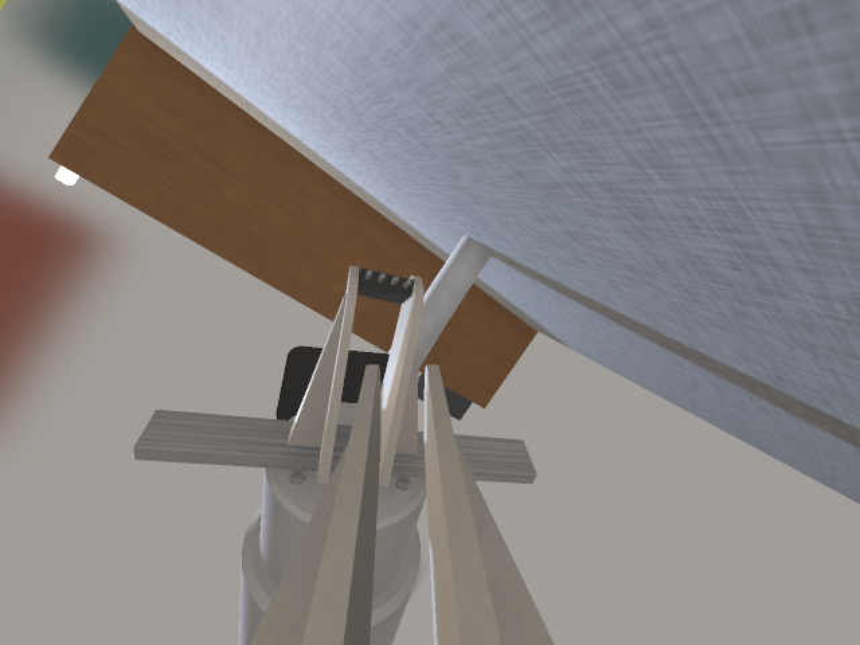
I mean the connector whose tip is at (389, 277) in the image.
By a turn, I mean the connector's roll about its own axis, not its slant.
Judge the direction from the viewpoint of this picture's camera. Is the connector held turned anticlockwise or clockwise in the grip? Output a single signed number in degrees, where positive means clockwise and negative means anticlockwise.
+4.4

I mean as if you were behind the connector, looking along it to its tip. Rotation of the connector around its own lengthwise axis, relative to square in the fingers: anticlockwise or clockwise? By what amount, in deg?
4.4° anticlockwise
